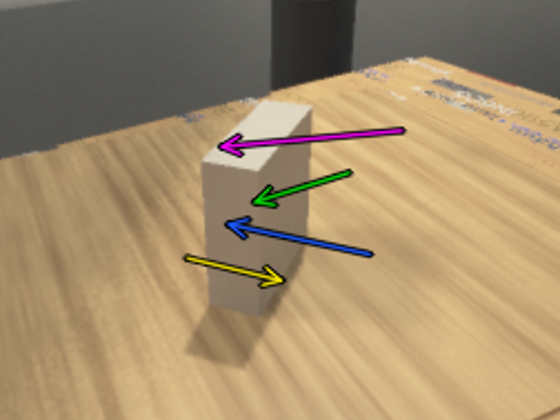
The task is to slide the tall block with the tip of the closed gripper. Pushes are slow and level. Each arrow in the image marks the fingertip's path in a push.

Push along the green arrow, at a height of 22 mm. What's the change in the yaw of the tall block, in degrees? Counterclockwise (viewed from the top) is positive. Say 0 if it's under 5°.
25
